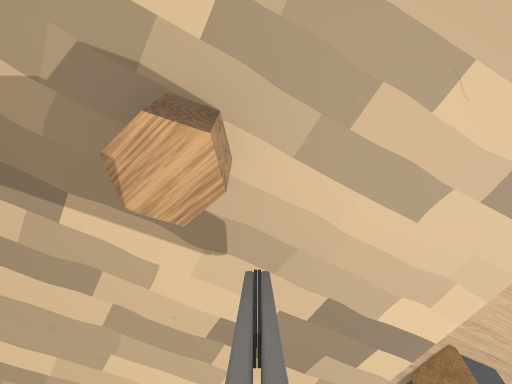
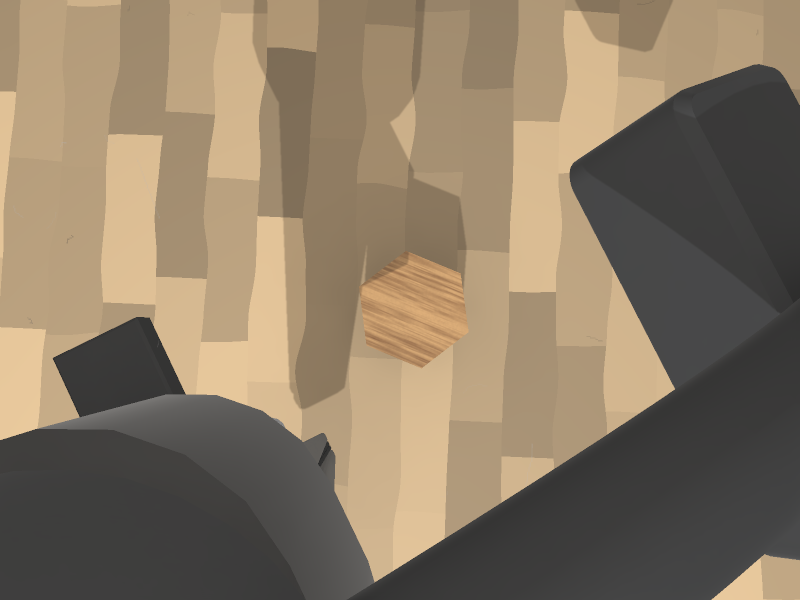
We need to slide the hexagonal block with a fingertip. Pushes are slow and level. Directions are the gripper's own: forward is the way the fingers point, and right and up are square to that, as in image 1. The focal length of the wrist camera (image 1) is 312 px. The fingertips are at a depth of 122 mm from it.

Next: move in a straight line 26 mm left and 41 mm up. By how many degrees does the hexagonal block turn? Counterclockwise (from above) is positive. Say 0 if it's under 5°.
-15

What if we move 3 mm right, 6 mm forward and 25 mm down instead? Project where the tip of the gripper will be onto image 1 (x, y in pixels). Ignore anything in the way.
(262, 318)
